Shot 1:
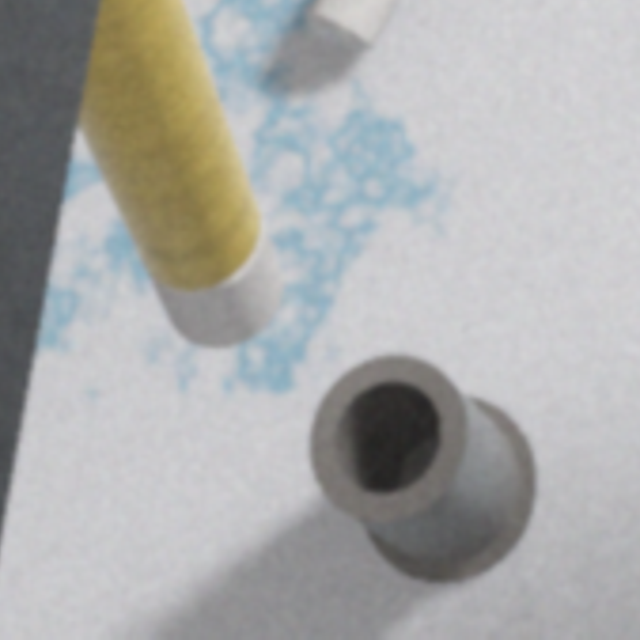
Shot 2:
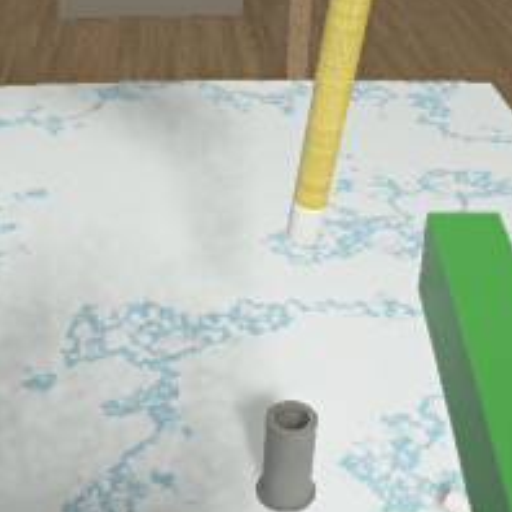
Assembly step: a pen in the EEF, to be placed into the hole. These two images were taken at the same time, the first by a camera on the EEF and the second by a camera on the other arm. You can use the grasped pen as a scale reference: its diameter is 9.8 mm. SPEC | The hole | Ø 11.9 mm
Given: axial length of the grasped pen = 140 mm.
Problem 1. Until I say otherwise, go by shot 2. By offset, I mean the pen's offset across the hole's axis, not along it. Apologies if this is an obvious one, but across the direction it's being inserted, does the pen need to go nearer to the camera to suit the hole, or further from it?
further

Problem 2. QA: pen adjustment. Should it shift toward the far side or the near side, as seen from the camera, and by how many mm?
Far side, 1.0 mm

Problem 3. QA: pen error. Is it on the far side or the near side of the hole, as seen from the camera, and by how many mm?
Near side, 1.0 mm

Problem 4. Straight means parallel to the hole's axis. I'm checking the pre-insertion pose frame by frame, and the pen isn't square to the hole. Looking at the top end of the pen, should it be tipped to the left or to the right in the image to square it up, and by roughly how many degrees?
To the left, about 6°

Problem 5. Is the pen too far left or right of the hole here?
left

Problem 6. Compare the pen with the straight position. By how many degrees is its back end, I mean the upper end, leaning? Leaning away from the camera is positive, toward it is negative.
-8°

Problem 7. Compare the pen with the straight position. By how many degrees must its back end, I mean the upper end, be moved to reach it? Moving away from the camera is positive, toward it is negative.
+8°

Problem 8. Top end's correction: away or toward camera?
away
